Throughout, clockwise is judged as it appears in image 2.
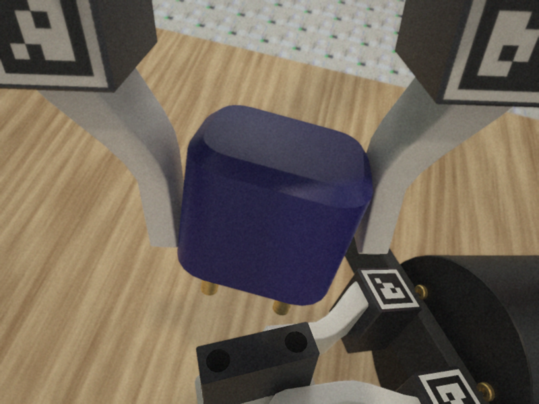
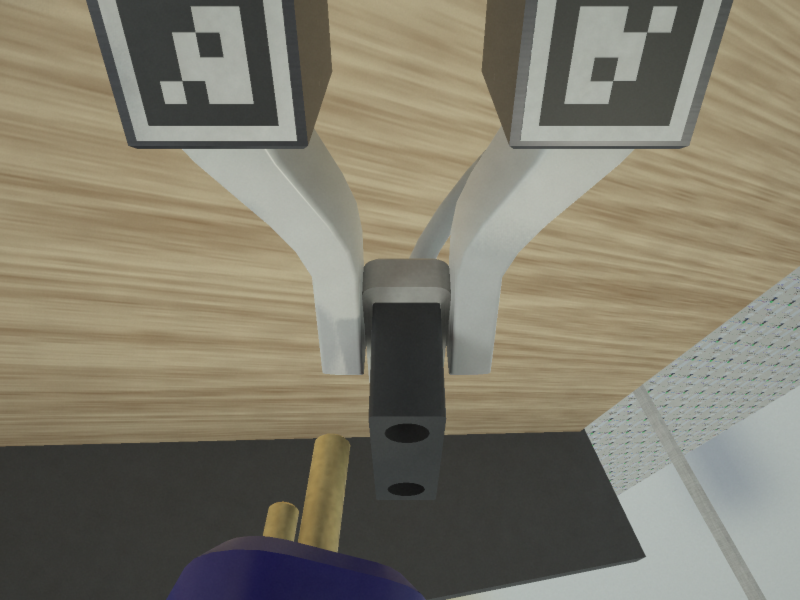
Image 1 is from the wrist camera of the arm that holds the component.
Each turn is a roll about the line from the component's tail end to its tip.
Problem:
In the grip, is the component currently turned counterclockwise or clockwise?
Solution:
clockwise

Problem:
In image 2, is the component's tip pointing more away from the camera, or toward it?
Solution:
away
